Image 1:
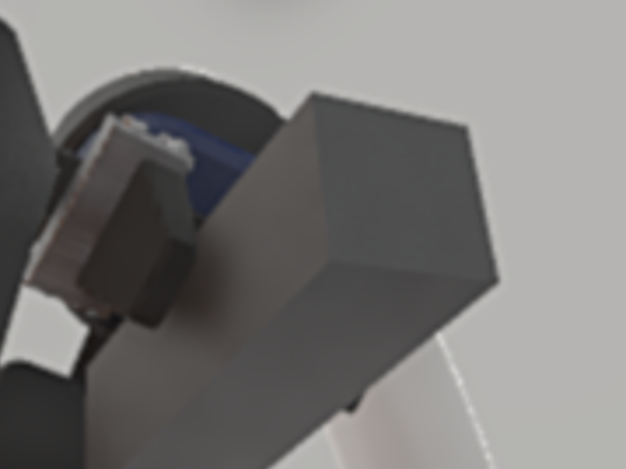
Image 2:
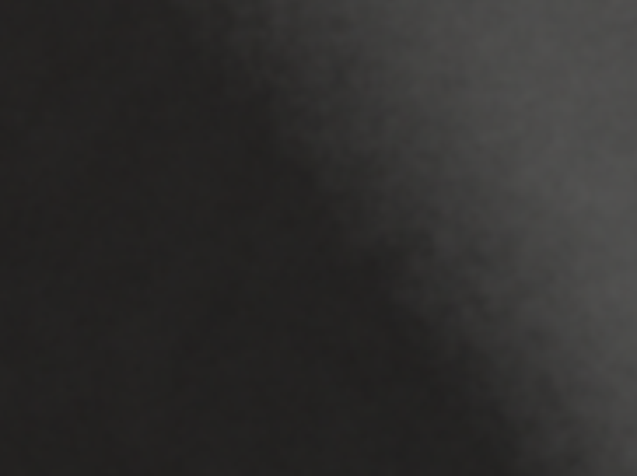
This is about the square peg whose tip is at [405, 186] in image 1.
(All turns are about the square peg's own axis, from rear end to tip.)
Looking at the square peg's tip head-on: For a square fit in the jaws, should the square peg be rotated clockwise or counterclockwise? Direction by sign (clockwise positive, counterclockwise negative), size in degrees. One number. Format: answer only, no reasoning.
18
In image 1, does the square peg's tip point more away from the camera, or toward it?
toward
